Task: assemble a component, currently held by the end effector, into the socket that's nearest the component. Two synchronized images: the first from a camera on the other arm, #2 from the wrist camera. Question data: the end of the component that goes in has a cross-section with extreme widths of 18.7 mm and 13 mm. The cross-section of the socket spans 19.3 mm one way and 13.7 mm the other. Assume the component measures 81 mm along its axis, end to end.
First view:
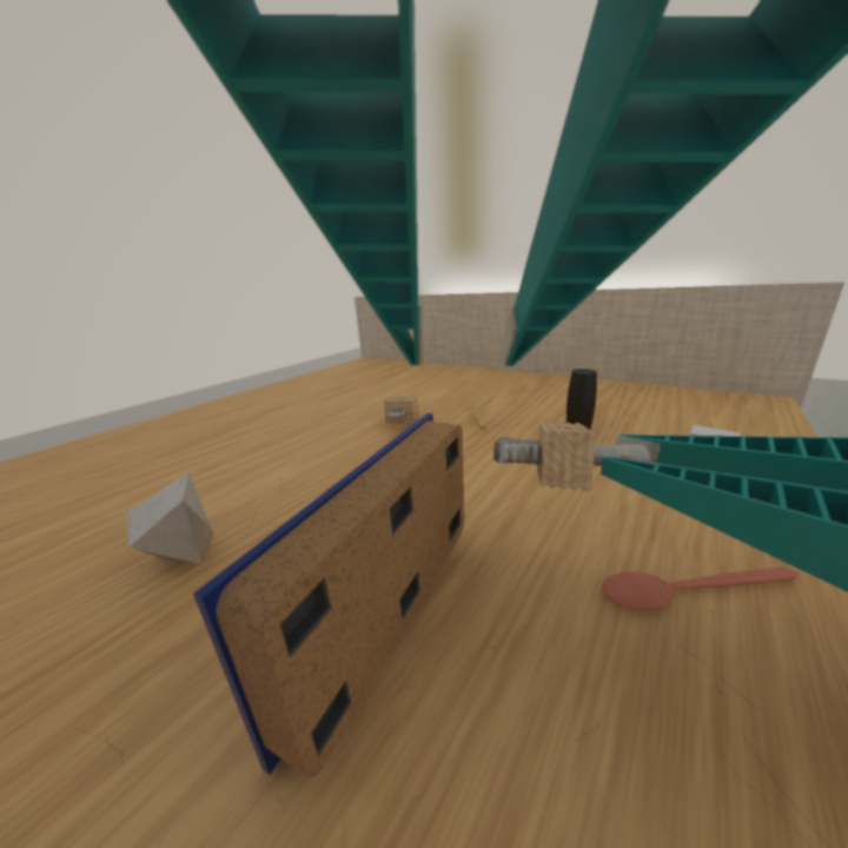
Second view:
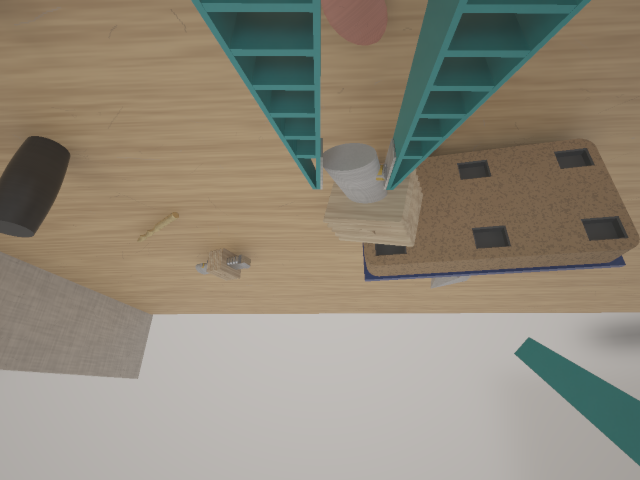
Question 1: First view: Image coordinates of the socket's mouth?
(452, 453)

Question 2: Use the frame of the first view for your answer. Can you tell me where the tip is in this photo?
(494, 449)

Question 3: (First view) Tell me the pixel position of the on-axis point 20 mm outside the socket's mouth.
(482, 458)

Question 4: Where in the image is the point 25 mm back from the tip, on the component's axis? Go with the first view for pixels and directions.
(537, 451)

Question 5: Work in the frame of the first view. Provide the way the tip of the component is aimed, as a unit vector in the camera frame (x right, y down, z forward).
[-0.97, -0.04, 0.24]

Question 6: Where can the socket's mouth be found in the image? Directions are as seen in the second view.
(390, 244)

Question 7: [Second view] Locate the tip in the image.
(390, 236)

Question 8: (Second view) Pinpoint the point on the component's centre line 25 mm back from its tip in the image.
(380, 218)

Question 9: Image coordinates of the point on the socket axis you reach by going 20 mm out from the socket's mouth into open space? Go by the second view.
(390, 232)

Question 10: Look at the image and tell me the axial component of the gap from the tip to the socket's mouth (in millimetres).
27.3

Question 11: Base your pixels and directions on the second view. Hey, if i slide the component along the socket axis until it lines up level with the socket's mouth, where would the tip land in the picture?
(390, 253)

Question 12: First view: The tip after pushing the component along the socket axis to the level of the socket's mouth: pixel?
(452, 443)

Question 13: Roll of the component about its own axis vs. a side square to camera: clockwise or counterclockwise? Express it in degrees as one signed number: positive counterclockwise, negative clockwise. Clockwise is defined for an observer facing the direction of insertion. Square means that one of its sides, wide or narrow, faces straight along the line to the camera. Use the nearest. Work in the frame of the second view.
-36

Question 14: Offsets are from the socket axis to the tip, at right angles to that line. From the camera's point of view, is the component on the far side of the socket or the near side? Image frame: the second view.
The near side

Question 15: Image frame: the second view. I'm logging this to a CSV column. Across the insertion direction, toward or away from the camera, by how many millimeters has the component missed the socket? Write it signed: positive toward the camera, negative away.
7.0

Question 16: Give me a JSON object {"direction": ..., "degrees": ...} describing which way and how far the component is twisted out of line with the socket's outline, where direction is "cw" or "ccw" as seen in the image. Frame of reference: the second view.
{"direction": "cw", "degrees": 16}

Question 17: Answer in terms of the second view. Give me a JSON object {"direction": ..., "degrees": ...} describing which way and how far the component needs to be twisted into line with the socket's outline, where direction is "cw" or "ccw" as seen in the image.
{"direction": "ccw", "degrees": 16}

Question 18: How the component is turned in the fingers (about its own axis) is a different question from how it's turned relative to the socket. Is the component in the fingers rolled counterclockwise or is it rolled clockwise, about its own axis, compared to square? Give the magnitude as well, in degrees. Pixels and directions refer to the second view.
16° clockwise

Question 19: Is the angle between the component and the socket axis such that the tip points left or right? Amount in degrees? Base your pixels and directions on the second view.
12° right

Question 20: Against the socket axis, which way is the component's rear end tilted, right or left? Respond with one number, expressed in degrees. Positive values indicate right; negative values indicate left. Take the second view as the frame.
-12

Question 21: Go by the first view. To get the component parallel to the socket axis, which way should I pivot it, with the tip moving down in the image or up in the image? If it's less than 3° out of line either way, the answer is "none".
up

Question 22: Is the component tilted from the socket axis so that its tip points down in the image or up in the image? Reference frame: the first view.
down
